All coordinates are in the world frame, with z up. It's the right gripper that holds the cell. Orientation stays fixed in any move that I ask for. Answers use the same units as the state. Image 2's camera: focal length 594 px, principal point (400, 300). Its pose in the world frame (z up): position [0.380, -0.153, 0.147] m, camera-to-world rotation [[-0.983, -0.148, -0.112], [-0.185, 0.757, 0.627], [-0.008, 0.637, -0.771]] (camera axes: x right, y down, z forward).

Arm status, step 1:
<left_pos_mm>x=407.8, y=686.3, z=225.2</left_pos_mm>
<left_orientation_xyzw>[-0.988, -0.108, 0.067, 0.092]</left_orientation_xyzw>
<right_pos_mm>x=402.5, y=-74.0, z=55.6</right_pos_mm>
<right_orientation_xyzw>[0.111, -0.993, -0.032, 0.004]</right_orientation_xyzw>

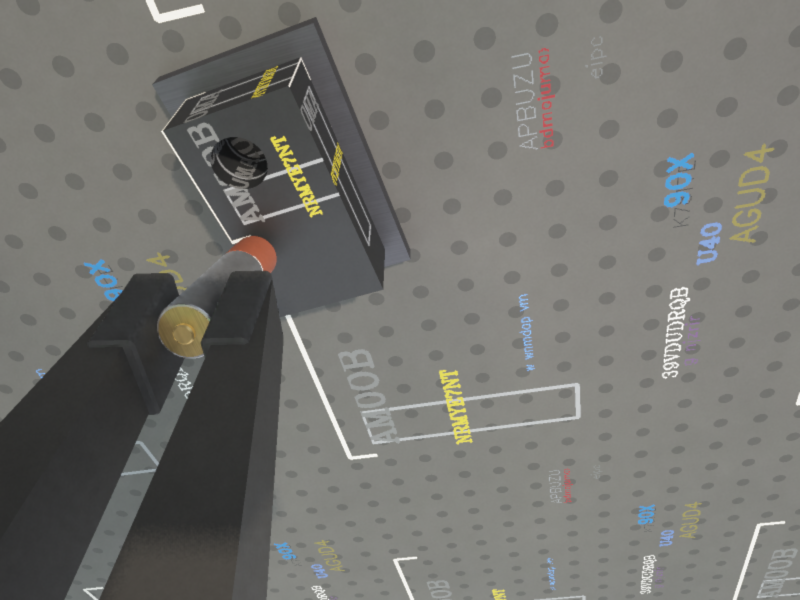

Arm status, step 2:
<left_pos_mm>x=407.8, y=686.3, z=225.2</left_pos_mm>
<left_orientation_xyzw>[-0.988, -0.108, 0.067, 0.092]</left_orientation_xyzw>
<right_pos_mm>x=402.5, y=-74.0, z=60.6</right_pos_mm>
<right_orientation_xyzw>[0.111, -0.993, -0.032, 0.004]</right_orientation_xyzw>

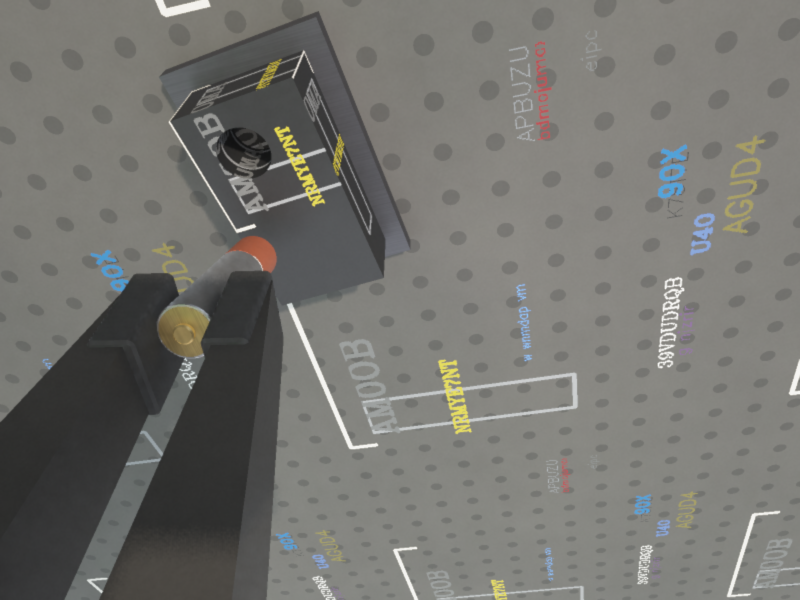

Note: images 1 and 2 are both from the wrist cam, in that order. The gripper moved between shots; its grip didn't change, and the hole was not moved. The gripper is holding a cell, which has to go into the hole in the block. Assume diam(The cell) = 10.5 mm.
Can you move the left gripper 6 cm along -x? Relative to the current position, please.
x=-60.0, y=0.0, z=0.0
